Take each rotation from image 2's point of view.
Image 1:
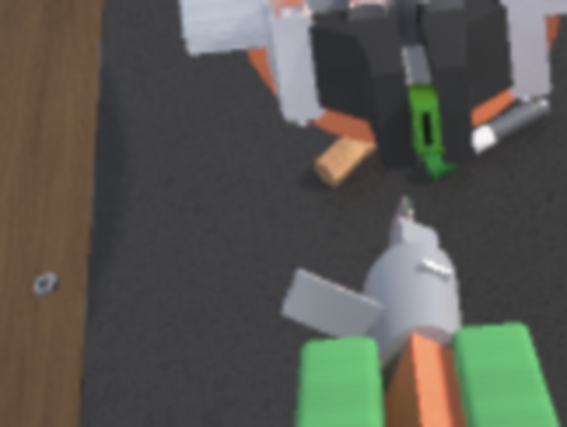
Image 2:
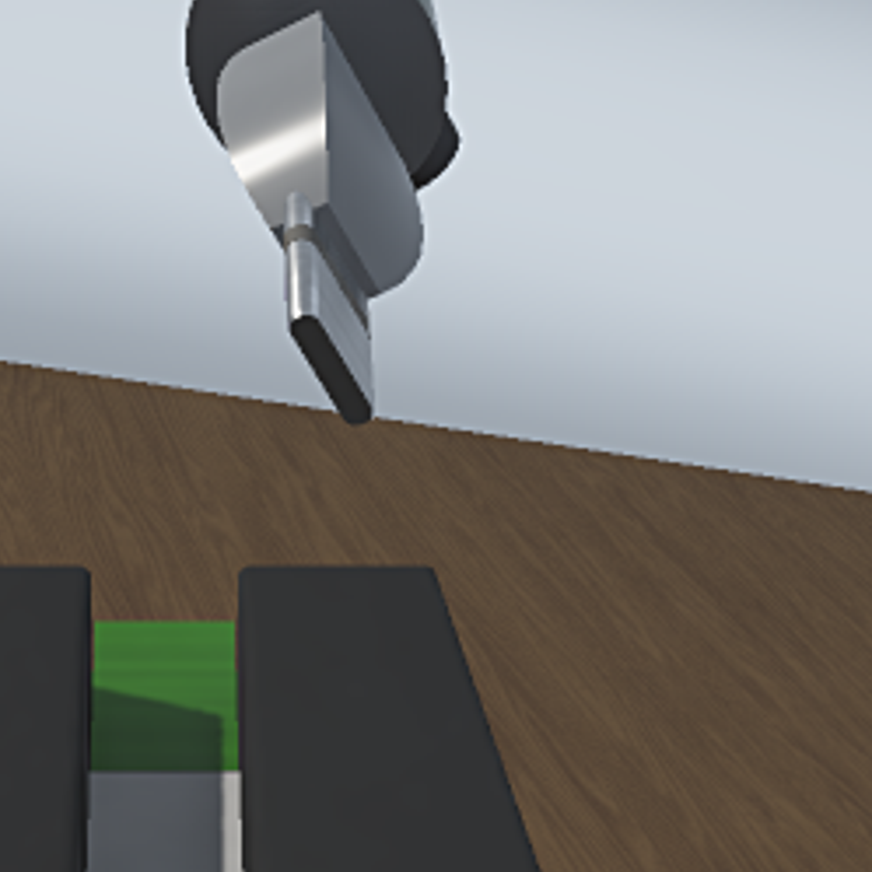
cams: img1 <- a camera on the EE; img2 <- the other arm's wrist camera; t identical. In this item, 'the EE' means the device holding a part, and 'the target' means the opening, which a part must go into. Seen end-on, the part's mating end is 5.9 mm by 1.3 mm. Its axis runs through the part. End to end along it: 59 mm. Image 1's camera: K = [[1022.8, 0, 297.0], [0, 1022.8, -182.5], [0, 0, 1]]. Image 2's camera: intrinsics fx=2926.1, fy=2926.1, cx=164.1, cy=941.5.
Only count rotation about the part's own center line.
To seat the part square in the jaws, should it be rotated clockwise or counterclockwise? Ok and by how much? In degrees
Clockwise, 29 deg

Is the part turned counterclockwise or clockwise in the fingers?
Counterclockwise
